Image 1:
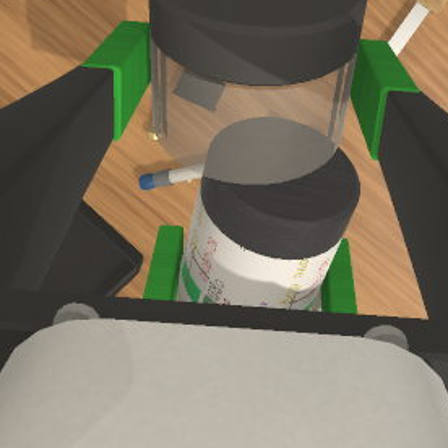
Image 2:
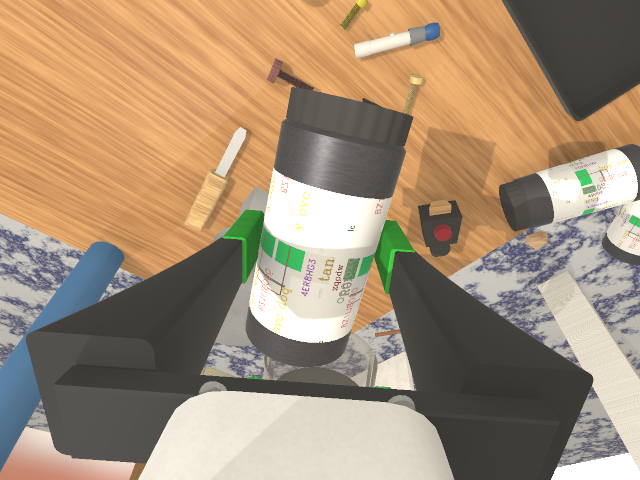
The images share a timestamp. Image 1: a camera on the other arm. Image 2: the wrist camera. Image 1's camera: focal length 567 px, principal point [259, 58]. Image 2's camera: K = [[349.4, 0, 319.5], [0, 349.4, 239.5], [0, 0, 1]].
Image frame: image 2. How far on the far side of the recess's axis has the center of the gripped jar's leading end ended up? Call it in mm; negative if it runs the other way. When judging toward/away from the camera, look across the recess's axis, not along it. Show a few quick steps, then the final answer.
Image 2: leading end at [296, 333], recess at [321, 356]
Image 1: leading end at [286, 163], recess at [248, 117]
Let g be the gap along the axis, d the offset away from image 2's camera, and s the offset to the right in image 2
s ≈ -14.4 mm
In image 2 it looks 10.3 mm out along the axis: 0.78 g + 0.63 d + 0.03 s = 10.3
In image 1 it looks 15.0 mm out along the axis: 0.79 g - 0.61 d = 15.0
Solving: g = 16.4 mm, d = -3.3 mm
Answer: -3.3

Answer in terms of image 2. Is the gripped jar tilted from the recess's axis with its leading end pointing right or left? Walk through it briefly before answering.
Leading end at [296, 333]
50 mm back along its center line: [316, 249]
If it were straight, that would be at [301, 247]
The difference has a component of 15.7 px right
At about 2.05 px/mm, that's 15.7 / 2.05 = 7.7 mm
Its rear end leans asin(7.7 / 50) = 9° that way, so its leading end points left
Answer: left
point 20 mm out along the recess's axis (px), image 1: [244, 162]
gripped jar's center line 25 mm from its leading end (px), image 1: [269, 213]
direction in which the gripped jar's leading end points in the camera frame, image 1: [0.22, -0.83, -0.52]
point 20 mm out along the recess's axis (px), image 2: [323, 325]
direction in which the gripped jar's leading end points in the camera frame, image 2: [-0.22, 0.91, 0.34]
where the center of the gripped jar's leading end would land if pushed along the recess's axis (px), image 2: [295, 358]
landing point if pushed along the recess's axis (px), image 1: [290, 126]
